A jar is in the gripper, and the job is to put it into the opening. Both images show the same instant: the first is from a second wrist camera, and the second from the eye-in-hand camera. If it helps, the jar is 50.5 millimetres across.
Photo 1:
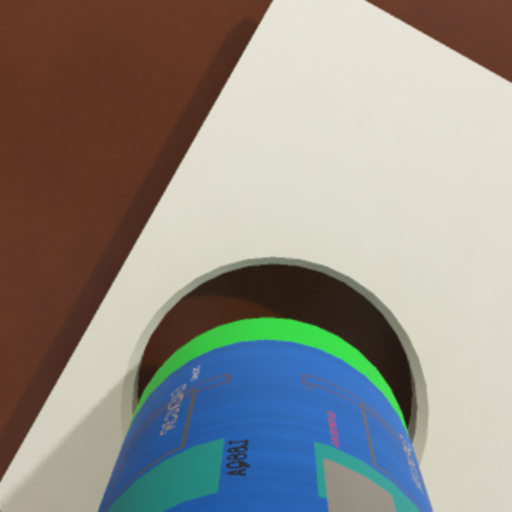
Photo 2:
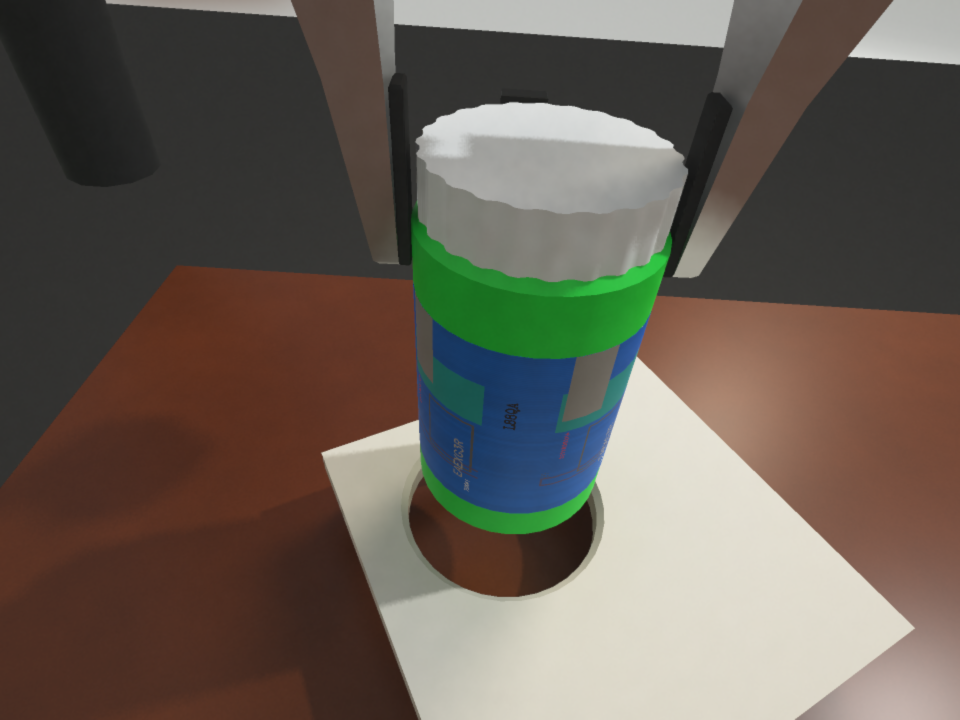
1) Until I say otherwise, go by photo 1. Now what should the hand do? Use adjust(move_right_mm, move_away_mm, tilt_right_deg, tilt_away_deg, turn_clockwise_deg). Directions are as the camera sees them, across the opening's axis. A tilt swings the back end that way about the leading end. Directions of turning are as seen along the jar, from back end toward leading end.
adjust(1.0, 1.6, 0, 0, 0)
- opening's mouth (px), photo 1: [274, 411]
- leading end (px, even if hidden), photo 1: [268, 454]
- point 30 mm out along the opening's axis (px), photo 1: [273, 501]
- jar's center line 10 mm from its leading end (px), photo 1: [267, 487]
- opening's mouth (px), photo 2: [503, 500]
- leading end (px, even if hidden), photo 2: [508, 459]
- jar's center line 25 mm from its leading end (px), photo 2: [516, 400]
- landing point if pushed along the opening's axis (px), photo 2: [503, 495]
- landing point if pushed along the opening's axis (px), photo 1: [269, 403]
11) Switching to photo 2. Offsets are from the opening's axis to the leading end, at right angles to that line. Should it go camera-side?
Yes.
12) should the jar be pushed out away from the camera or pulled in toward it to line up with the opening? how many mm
pulled in toward the camera, 2 mm
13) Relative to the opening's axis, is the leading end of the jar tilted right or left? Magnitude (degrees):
0 degrees
